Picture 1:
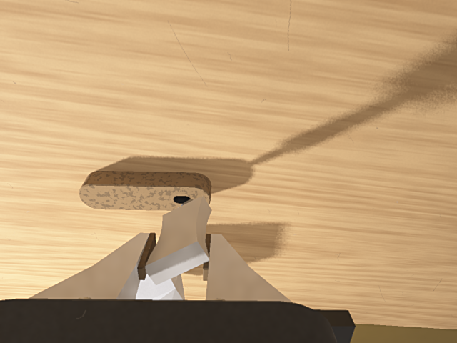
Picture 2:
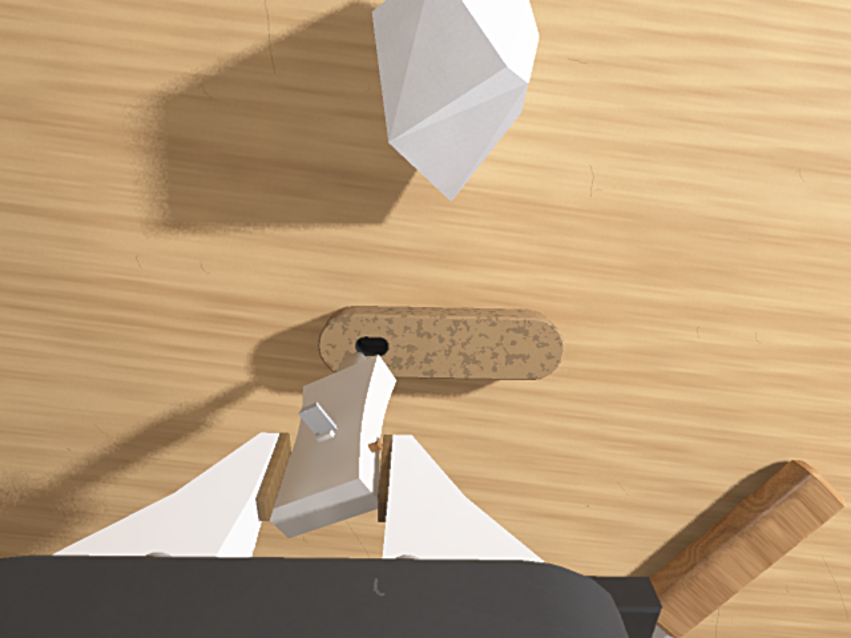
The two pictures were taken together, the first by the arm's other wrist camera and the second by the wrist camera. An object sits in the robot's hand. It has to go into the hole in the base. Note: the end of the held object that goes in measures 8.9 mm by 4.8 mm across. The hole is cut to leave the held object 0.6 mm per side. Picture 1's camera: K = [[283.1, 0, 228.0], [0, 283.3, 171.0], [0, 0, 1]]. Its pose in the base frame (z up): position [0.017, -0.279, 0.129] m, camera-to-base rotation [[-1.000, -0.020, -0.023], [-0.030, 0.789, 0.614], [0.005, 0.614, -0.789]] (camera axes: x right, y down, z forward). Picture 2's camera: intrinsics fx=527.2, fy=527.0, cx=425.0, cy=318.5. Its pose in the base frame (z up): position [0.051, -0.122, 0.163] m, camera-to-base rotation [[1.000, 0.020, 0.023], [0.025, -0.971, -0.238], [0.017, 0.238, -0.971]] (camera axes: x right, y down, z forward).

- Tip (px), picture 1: (189, 203)
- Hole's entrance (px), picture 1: (182, 199)
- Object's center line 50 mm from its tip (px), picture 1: (176, 260)
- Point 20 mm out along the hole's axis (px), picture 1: (177, 226)
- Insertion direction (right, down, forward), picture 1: [-0.01, -0.61, 0.79]
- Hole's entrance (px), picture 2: (372, 346)
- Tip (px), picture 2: (354, 358)
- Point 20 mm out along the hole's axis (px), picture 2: (365, 368)
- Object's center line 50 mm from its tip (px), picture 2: (324, 501)
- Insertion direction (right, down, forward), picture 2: [-0.02, -0.24, 0.97]
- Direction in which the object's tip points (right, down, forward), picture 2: [0.01, -0.53, 0.85]
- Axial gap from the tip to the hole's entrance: 4.9 mm
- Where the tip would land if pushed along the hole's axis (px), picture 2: (356, 353)
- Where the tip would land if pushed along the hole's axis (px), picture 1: (190, 197)
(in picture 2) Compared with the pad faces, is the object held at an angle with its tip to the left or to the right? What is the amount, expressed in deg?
Right, 1°
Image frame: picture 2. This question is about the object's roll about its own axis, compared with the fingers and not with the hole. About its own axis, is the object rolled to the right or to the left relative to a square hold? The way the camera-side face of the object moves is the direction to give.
Left
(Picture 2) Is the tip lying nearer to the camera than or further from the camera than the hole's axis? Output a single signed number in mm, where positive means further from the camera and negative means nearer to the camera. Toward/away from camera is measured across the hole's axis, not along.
+3.5
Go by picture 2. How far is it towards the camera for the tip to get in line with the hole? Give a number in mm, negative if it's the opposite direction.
+3.5
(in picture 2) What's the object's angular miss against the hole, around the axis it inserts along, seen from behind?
29 degrees counterclockwise
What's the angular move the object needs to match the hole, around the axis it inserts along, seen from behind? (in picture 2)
29 degrees clockwise
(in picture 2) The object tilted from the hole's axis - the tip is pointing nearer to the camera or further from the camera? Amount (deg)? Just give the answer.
Nearer, 18°
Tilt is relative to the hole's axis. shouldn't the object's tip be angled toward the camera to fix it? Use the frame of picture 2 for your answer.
no
